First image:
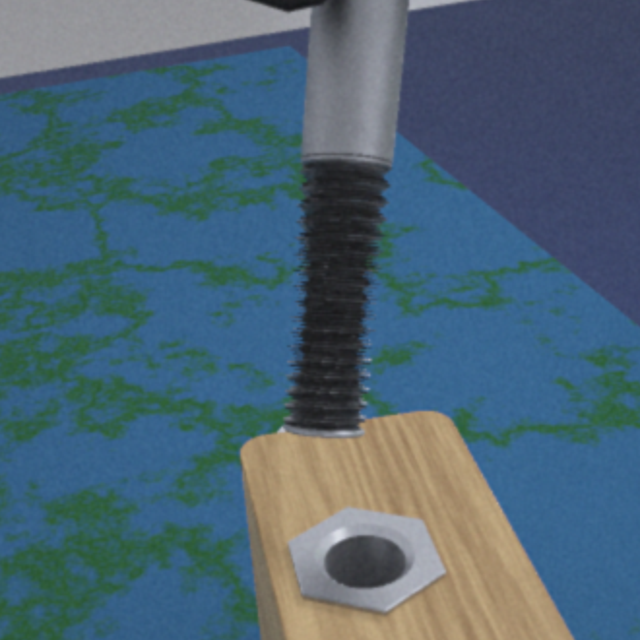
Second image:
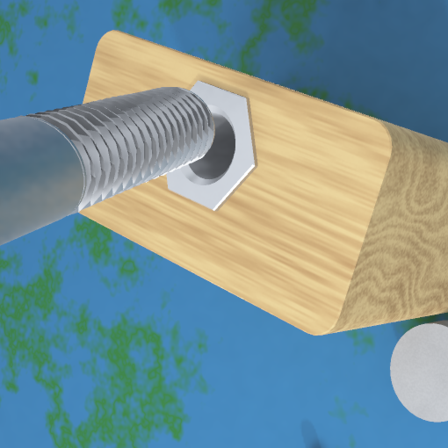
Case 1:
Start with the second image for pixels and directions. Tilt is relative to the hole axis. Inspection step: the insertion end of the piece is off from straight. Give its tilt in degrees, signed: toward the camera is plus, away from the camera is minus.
-22.6°

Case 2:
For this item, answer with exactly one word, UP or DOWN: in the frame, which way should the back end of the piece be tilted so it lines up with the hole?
UP

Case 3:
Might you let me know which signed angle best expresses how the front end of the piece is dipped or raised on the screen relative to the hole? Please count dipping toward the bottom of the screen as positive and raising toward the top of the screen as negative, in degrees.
-14.5°

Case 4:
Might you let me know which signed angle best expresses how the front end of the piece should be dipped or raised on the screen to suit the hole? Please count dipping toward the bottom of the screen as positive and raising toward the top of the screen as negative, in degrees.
+14.5°

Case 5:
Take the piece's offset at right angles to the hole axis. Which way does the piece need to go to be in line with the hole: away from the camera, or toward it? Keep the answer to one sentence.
It needs to go away from the camera.

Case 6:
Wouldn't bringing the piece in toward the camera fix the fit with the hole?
No

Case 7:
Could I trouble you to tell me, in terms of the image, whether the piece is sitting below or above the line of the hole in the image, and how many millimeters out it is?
Above, 4.2 mm
